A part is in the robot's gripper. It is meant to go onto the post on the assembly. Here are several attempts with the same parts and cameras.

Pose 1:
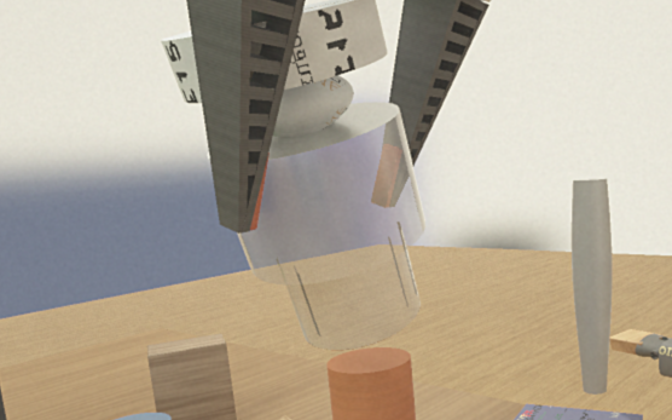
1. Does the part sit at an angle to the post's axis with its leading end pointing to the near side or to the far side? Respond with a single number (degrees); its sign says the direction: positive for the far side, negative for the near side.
15.4
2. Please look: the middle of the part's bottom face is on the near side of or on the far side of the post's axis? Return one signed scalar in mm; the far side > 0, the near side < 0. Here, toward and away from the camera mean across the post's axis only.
-4.4
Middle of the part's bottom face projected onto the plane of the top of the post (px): [366, 364]
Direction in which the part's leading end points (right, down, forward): [0.18, 0.87, 0.46]

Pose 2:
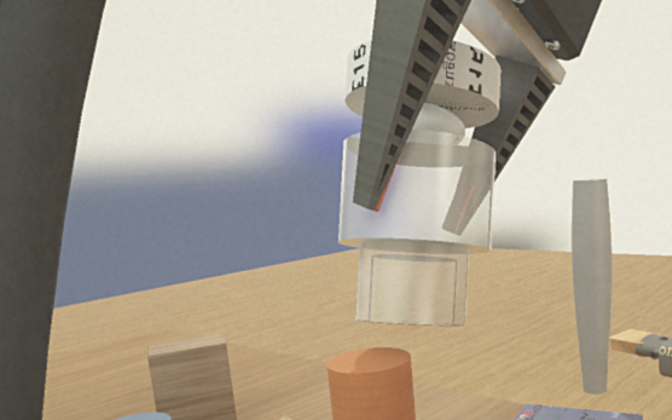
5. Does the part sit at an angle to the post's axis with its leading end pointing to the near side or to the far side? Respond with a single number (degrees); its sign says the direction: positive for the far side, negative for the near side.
-12.2
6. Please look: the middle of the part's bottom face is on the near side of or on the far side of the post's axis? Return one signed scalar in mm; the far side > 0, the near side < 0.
10.2
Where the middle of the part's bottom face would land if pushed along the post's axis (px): [413, 346]
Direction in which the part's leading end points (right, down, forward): [-0.05, 1.00, -0.04]

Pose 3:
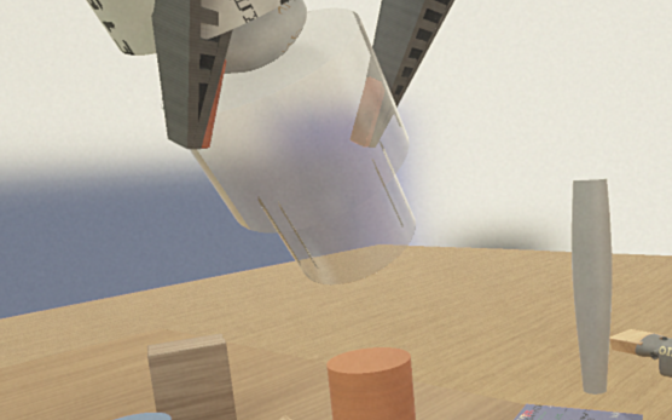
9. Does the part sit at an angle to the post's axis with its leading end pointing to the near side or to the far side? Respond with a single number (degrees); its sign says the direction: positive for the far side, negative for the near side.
28.8
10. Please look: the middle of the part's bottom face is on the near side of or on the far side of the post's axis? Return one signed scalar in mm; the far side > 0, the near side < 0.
-6.2
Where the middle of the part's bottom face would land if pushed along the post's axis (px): [369, 365]
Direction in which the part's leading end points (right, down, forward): [0.28, 0.70, 0.65]

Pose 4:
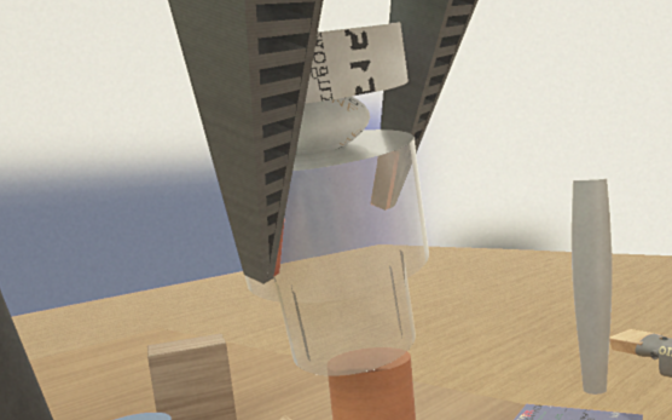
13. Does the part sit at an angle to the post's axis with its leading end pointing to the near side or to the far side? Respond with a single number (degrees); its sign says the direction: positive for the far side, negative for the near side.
11.5
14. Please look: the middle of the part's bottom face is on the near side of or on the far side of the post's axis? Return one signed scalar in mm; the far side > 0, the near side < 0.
-10.2
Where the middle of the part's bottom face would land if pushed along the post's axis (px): [357, 371]
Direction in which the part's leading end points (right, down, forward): [0.10, 0.91, 0.39]

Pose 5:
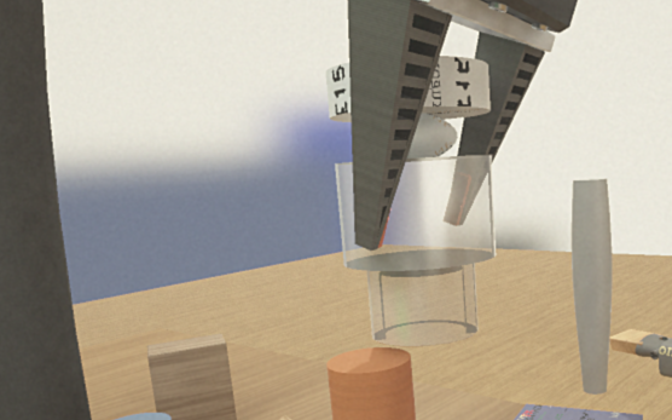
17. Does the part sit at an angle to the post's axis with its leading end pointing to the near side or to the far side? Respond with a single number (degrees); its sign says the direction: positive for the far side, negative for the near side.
-0.8
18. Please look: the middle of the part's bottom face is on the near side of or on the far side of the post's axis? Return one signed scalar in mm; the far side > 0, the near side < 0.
15.2
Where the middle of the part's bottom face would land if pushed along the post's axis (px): [426, 340]
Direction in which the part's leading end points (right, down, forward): [0.06, 0.98, 0.17]
